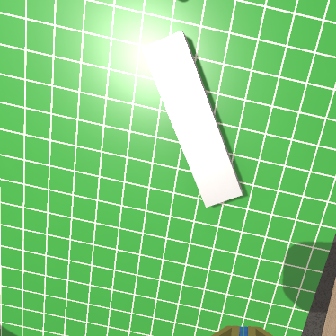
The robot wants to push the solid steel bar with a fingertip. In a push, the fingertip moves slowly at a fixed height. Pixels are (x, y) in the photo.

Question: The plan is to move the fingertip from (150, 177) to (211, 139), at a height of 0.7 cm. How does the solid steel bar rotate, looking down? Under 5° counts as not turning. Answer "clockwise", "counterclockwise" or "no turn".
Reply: counterclockwise
